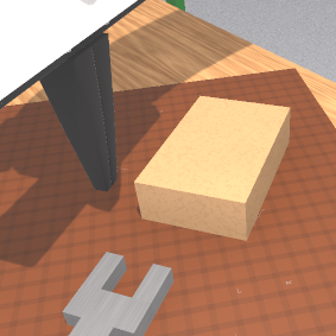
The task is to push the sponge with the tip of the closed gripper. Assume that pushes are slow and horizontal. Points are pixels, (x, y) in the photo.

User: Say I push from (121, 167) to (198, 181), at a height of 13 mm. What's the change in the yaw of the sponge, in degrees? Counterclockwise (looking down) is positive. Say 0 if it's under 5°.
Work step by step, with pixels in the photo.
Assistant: In the photo, it goes mostly right.
The center of mass is at (220, 159).
The push's line passes below the center of mass.
Pushing right, below the center of mass, turns it counterclockwise.
Answer: 21
